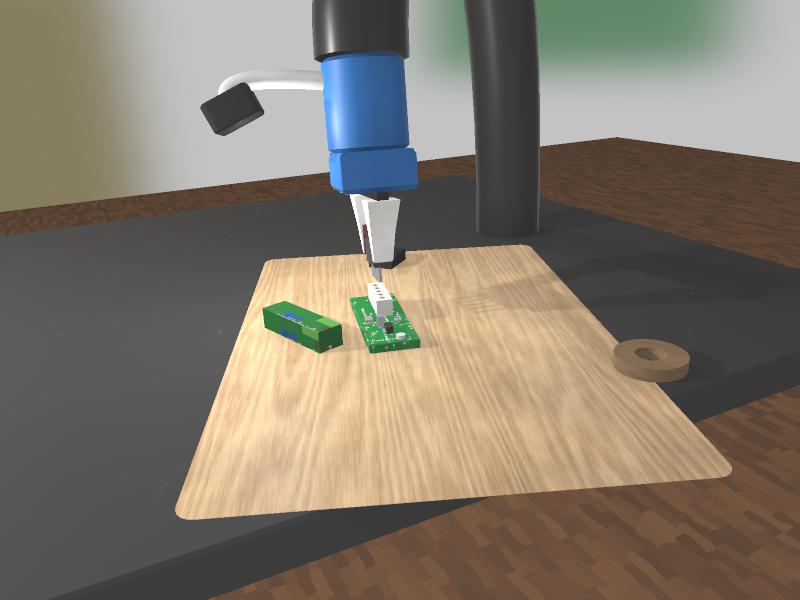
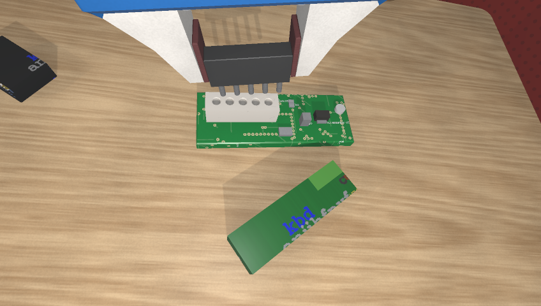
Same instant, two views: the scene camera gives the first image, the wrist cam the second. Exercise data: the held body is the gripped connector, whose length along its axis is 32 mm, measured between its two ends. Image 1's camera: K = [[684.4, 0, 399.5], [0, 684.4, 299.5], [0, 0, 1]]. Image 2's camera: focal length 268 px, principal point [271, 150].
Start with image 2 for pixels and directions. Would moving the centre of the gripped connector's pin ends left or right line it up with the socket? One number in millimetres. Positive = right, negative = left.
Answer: -4.1
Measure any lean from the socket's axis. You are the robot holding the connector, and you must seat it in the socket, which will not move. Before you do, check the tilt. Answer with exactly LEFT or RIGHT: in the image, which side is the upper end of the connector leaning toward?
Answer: LEFT
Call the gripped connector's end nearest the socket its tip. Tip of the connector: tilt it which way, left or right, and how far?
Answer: 8° to the left
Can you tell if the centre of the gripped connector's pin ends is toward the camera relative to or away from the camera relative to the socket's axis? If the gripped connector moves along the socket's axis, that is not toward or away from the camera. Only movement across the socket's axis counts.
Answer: toward
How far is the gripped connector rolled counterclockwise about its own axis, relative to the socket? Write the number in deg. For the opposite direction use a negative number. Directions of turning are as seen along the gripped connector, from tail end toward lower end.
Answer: 0
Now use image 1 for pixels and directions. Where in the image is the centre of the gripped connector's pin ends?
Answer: [377, 278]
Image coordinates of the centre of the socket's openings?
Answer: [379, 291]
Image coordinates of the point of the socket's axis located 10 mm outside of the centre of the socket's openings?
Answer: [379, 279]
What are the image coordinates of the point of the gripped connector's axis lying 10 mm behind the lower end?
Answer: [376, 266]
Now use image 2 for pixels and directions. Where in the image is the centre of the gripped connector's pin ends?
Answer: [251, 92]
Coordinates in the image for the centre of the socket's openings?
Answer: [242, 101]
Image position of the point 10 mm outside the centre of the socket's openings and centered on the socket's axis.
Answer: [244, 91]
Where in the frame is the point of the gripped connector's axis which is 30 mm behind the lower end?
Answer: [248, 54]
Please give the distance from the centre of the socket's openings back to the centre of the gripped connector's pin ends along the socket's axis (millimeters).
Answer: 12.2 mm
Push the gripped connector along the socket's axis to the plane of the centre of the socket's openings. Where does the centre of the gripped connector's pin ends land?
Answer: [249, 104]
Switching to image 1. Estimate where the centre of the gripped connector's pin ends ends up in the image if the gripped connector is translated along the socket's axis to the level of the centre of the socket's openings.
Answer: [377, 292]
